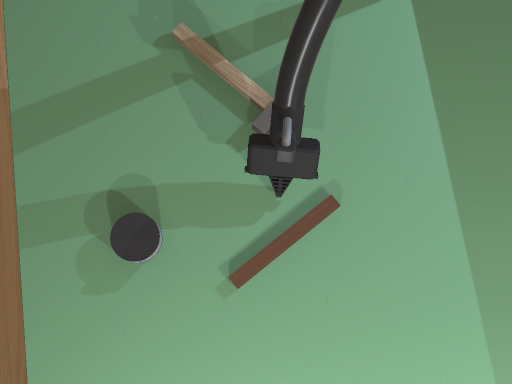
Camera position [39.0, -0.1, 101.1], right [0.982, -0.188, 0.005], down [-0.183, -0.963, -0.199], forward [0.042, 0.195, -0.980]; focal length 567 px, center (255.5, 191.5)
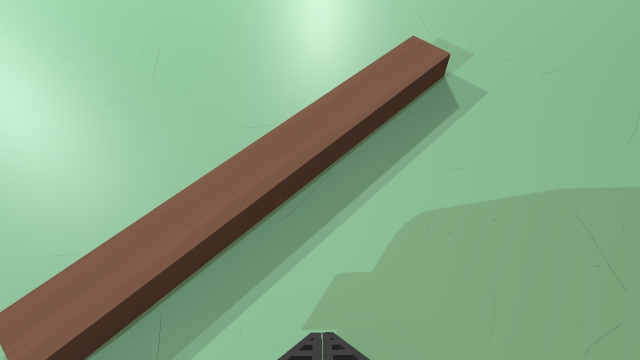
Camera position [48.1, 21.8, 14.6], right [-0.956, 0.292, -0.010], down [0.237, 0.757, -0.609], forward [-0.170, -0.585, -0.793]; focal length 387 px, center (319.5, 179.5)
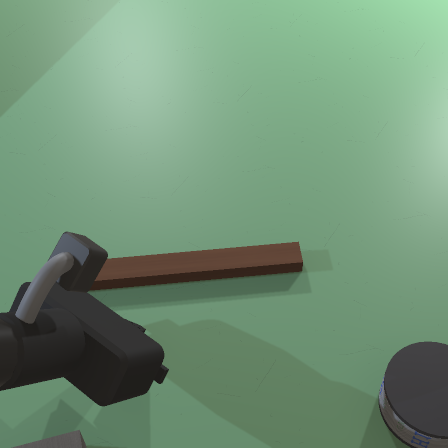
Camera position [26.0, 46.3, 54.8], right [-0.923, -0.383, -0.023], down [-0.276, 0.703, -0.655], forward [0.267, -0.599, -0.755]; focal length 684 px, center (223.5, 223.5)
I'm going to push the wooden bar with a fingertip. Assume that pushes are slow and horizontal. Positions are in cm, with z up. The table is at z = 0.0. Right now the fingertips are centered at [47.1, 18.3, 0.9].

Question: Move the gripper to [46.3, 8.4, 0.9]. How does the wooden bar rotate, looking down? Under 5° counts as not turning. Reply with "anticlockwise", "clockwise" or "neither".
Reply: neither
